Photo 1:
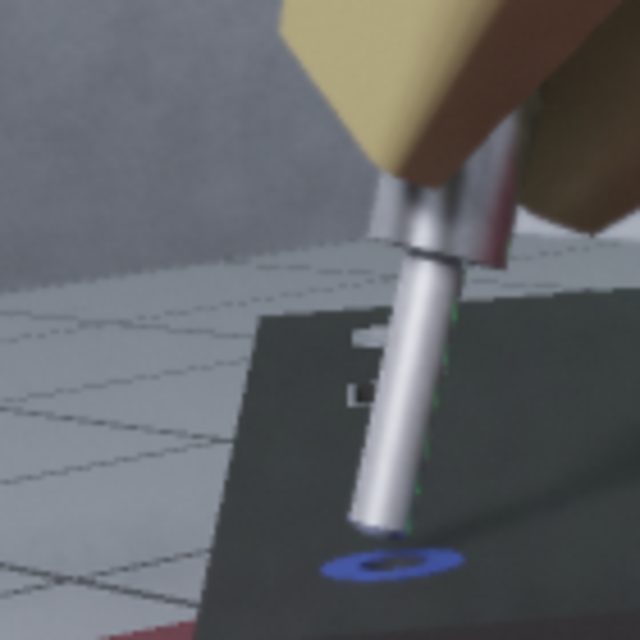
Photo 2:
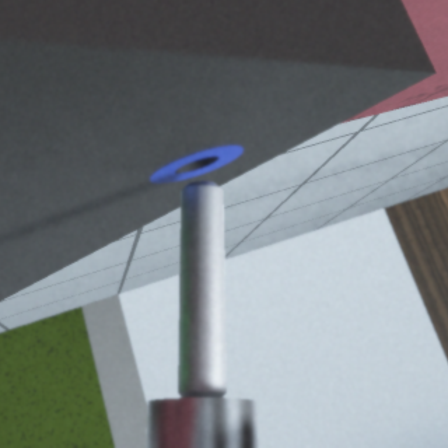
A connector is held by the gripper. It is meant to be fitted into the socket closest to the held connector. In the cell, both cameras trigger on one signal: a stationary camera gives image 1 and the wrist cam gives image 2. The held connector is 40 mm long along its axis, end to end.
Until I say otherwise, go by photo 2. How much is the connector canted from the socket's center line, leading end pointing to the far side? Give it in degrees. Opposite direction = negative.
8
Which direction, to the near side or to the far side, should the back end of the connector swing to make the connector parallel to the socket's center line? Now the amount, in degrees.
far side, 8 degrees
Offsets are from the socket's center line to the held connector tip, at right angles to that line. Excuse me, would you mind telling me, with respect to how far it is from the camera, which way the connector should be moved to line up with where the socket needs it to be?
Nearer the camera
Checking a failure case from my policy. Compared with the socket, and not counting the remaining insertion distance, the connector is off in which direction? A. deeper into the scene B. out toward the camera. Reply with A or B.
A
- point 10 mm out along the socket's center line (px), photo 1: (376, 407)
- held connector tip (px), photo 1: (378, 535)
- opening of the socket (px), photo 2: (196, 164)
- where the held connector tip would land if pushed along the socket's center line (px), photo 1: (381, 562)
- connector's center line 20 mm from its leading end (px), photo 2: (202, 429)
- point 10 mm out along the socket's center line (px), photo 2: (231, 271)
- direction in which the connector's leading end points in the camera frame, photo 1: [-0.23, 0.96, 0.18]
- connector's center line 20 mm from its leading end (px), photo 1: (444, 222)
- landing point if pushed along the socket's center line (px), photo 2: (196, 167)
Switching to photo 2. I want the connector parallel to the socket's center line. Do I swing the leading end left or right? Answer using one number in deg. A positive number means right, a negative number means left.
-17
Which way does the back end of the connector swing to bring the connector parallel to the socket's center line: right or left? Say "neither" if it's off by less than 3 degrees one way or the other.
right
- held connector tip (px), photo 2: (202, 185)
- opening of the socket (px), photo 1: (392, 564)
